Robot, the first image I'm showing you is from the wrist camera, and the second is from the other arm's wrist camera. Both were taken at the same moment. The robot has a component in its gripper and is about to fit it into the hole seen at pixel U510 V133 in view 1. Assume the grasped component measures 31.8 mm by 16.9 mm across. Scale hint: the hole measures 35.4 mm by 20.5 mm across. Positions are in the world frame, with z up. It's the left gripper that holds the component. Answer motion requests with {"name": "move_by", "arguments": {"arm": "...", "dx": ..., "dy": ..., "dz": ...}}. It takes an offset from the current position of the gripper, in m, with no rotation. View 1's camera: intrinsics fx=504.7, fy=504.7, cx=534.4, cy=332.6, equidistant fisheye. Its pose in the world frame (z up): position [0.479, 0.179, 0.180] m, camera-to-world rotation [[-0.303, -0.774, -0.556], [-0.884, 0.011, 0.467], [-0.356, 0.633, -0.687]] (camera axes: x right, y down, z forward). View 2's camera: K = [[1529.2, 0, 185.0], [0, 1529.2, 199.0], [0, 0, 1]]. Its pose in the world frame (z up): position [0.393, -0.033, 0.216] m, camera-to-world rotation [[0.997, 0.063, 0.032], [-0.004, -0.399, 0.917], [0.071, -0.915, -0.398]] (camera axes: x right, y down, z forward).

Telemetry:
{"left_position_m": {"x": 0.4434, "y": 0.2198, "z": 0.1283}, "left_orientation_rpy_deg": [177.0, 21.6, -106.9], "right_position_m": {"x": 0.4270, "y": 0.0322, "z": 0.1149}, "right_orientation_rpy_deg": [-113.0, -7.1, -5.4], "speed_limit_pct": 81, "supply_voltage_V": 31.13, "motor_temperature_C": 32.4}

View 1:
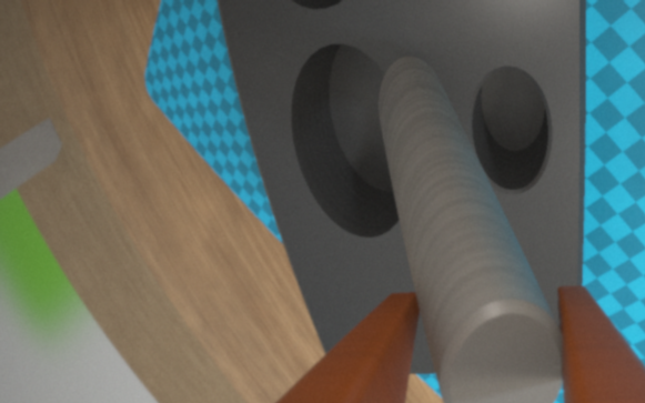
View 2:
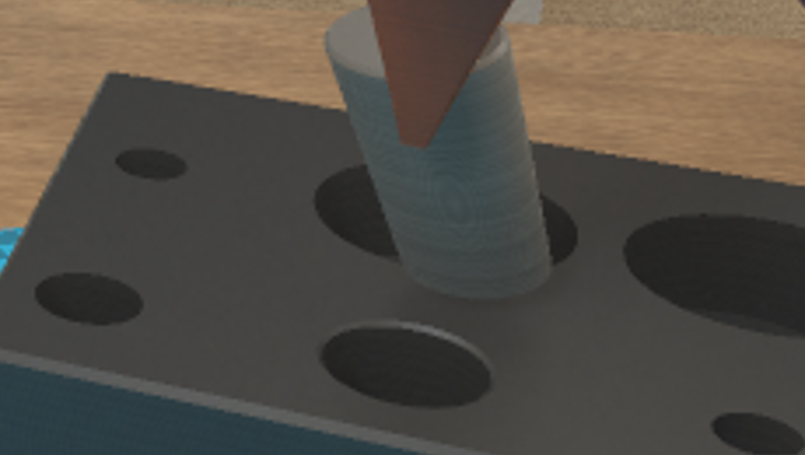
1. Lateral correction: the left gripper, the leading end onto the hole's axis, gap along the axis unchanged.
{"name": "move_by", "arguments": {"arm": "left", "dx": -0.0158, "dy": -0.0177, "dz": -0.0085}}
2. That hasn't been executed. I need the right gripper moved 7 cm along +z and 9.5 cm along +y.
{"name": "move_by", "arguments": {"arm": "right", "dx": 0.0000, "dy": 0.0950, "dz": 0.0700}}
